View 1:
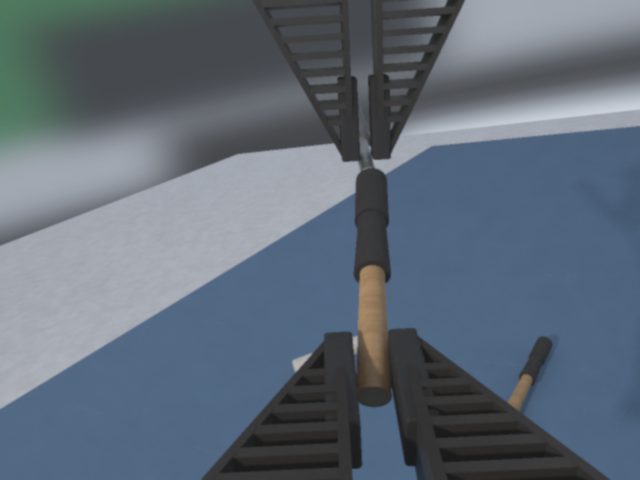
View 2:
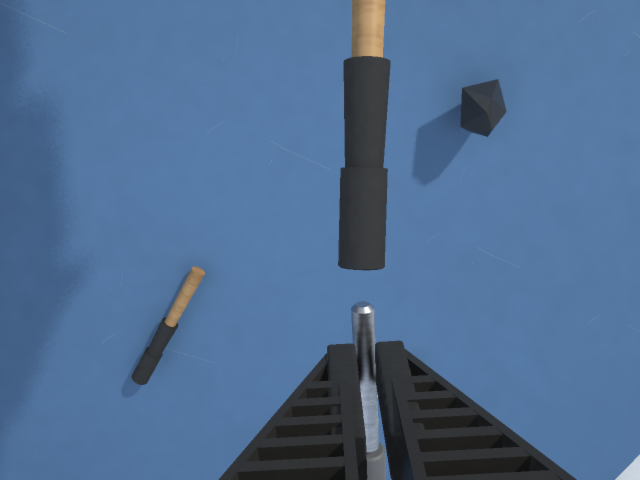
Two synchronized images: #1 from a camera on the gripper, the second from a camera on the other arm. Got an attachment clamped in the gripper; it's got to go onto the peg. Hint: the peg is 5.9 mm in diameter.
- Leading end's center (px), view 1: (371, 180)
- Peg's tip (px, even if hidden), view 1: (368, 175)
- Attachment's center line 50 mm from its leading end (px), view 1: (372, 278)
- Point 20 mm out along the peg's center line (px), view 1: (373, 195)
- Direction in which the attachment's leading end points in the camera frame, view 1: [0.06, -0.65, 0.76]
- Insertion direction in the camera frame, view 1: [0.00, -0.45, 0.89]
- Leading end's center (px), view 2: (361, 267)
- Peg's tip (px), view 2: (362, 304)
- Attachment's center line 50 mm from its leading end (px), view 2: (367, 54)
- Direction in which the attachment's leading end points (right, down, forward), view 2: [-0.02, 1.00, 0.09]
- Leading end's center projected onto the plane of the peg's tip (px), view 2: (363, 307)
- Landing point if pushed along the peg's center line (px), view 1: (368, 170)
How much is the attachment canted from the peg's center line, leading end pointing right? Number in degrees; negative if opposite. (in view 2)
-4
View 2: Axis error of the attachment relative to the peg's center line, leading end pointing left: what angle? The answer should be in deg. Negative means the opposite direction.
4
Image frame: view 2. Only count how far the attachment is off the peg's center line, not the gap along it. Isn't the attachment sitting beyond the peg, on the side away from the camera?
No
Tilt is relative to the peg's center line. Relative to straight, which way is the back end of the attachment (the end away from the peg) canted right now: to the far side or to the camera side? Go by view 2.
Far side
